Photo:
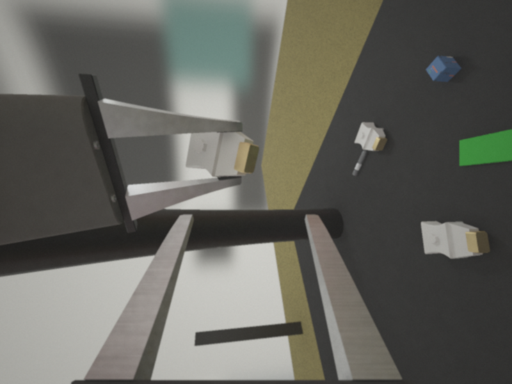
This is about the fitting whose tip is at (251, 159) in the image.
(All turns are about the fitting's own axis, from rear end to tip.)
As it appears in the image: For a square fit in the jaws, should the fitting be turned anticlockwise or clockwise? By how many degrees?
20° anticlockwise

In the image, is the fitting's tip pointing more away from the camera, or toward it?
toward
